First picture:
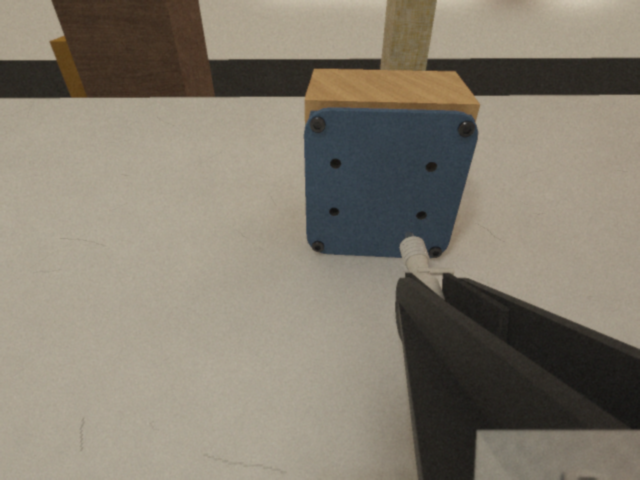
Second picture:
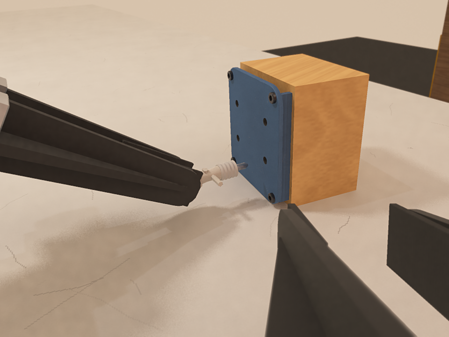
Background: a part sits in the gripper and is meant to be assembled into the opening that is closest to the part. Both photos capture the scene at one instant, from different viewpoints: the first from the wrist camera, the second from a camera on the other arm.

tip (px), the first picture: (408, 233)
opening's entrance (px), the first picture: (421, 215)
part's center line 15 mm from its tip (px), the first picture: (415, 256)
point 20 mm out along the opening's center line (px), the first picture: (428, 244)
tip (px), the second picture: (247, 164)
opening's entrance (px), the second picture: (265, 160)
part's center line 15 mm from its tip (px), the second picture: (224, 171)
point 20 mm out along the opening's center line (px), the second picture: (232, 167)
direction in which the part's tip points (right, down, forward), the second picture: [0.89, -0.24, 0.38]
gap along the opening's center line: 8.3 mm
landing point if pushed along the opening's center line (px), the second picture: (260, 161)
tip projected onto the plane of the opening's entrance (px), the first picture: (406, 221)

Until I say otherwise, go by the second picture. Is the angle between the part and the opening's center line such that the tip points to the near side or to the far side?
far side

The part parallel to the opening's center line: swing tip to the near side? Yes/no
yes

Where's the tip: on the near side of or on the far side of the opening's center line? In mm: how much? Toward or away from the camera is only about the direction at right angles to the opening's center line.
7.0 mm to the far side

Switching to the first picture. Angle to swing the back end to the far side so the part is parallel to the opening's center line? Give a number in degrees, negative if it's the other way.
-2
